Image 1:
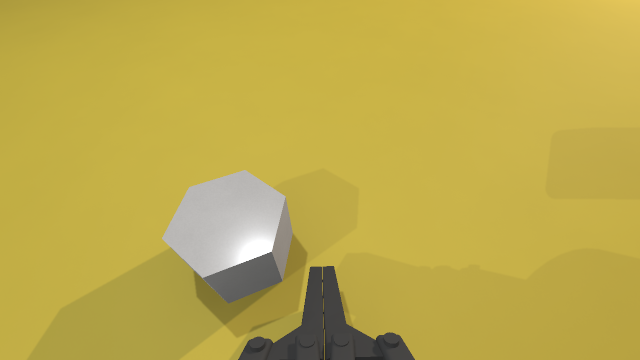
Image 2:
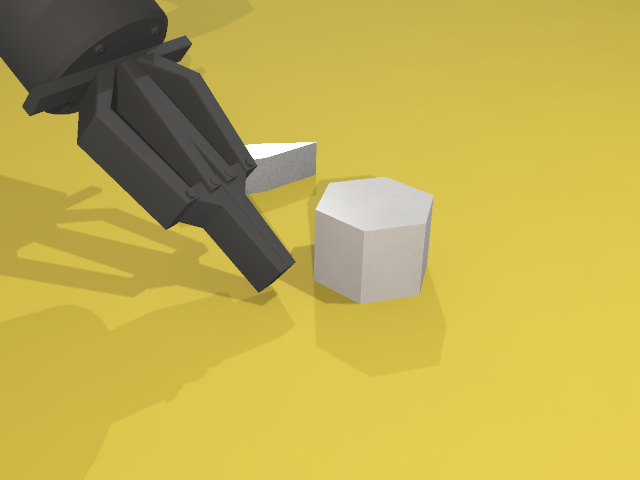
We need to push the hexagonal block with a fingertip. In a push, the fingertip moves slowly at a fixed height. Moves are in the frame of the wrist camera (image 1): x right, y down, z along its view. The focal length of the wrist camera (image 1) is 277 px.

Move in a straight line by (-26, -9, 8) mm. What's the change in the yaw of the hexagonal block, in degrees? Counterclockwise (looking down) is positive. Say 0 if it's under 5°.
0

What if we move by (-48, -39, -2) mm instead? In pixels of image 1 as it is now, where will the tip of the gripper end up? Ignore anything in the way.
(222, 203)

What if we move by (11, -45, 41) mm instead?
(340, 189)

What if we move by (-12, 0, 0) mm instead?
(297, 284)

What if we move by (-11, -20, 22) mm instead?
(302, 234)

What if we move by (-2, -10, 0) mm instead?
(318, 263)
